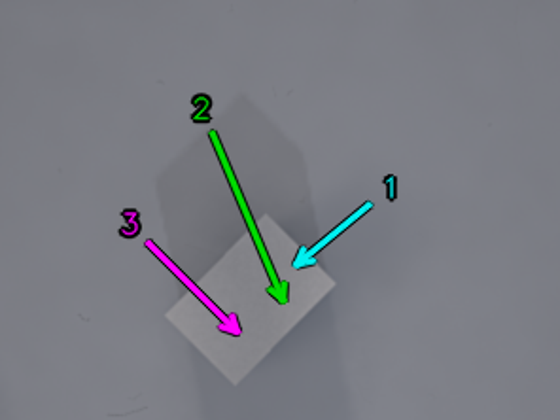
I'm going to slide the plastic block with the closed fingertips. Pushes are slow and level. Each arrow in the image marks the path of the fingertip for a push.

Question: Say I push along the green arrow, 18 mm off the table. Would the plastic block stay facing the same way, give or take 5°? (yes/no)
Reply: no

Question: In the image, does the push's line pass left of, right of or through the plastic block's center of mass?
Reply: Right of it

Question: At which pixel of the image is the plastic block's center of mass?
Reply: (253, 300)

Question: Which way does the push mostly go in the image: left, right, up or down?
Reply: down
